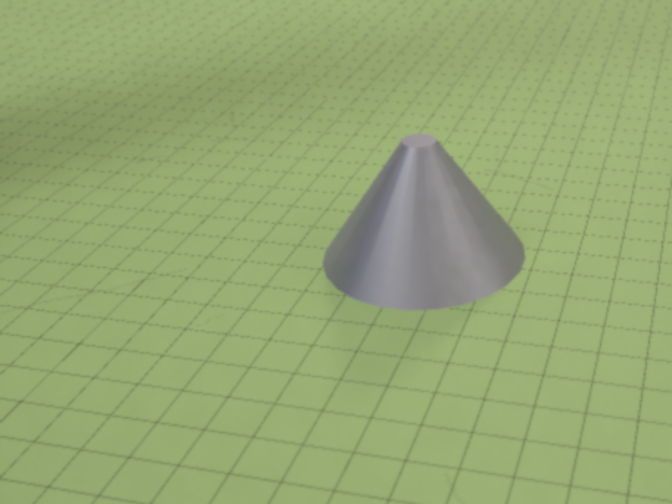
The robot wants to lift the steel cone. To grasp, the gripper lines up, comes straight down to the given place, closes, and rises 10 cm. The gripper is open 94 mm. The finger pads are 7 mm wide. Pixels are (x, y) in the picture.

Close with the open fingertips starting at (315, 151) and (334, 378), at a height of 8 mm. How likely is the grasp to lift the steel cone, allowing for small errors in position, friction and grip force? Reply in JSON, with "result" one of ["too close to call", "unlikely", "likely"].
{"result": "unlikely"}
